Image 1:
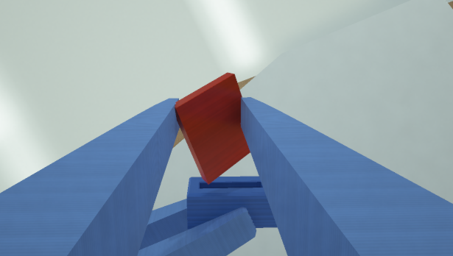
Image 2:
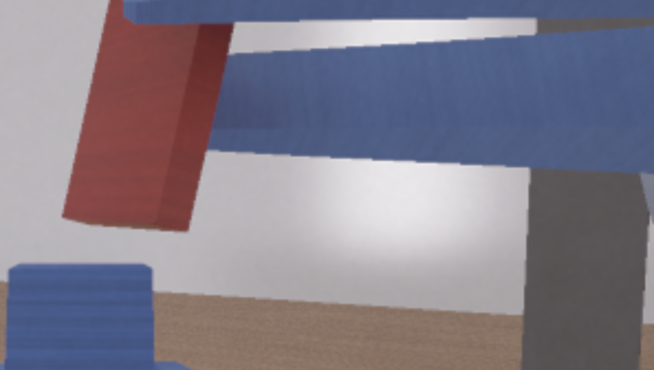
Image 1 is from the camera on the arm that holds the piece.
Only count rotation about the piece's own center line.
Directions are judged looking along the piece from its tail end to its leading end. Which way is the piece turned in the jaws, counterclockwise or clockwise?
counterclockwise
